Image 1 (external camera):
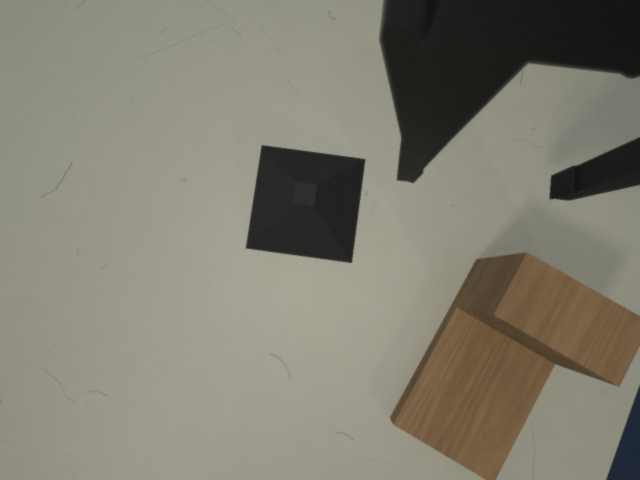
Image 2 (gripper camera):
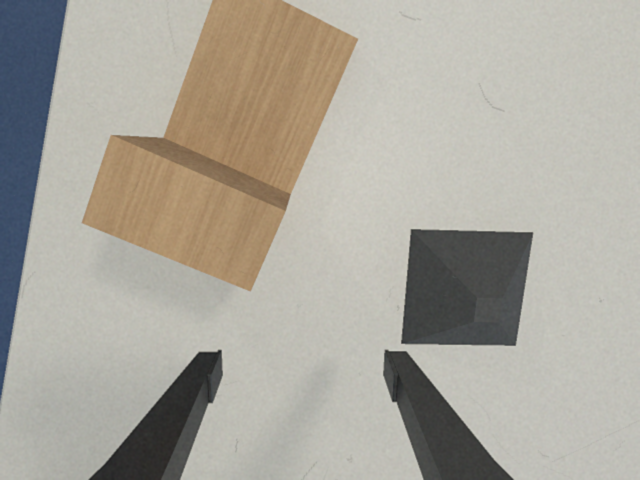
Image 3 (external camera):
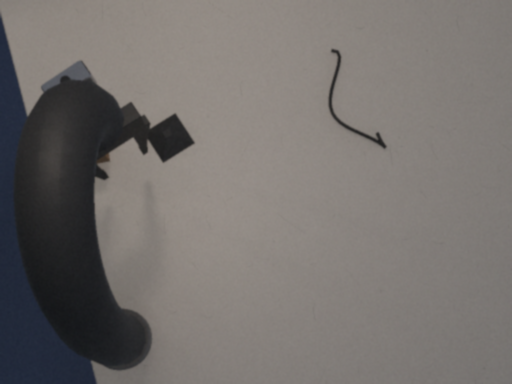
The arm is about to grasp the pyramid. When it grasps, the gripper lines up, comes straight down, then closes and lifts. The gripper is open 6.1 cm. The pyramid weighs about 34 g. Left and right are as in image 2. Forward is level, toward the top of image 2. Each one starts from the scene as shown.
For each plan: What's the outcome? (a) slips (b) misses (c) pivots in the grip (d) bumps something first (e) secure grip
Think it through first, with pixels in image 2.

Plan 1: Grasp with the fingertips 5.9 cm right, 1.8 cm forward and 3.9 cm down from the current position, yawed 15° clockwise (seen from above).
Open fingertips: [366, 266] and [489, 298]
Their height above the table: 1.0 cm
Way in: a finger hits the pyramid at [499, 320].
Answer: d

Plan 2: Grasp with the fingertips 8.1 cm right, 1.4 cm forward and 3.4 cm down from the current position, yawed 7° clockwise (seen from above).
Open fingertips: [414, 283] and [542, 300]
Their height above the table: 1.5 cm
Way in: clear.
The fingers overlap it by 1.1 cm from their tips.
They meet a corner or a slope.
That's too steep for friction to hold.
Answer: a
